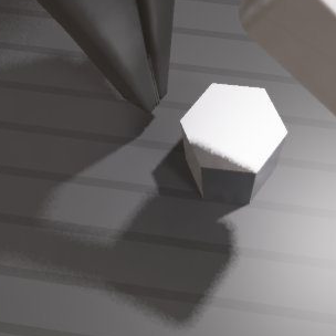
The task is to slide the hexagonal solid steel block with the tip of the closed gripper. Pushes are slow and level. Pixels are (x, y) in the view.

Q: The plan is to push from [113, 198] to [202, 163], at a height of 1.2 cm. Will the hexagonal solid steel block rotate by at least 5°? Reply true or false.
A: false
